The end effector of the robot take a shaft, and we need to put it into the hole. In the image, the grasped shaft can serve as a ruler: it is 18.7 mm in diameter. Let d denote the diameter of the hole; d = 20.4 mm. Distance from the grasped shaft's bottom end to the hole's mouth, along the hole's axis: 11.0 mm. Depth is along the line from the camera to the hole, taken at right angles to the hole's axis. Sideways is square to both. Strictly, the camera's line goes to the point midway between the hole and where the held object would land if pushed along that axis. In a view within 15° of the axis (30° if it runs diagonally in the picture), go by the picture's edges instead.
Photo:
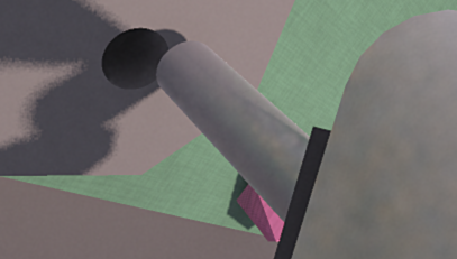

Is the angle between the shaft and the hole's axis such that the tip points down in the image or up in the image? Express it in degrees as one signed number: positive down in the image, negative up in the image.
-3
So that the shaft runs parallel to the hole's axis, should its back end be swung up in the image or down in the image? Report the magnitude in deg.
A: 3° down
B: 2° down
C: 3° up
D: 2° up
C
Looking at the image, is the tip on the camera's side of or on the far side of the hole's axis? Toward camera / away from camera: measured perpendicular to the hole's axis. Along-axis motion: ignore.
Far side
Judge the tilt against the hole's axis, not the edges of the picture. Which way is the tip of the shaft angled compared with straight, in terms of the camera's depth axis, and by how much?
Toward the camera, 3°
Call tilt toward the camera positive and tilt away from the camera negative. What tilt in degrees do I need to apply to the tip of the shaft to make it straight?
-3°
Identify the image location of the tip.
(186, 68)
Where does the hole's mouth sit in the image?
(136, 59)
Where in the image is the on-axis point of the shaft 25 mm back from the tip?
(229, 110)
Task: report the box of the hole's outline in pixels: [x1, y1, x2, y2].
[101, 27, 168, 89]
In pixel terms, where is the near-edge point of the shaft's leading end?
(167, 51)
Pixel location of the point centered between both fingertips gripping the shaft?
(346, 218)
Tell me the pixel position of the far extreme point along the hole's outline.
(158, 77)
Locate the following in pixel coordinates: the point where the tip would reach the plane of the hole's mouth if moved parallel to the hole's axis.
(169, 54)
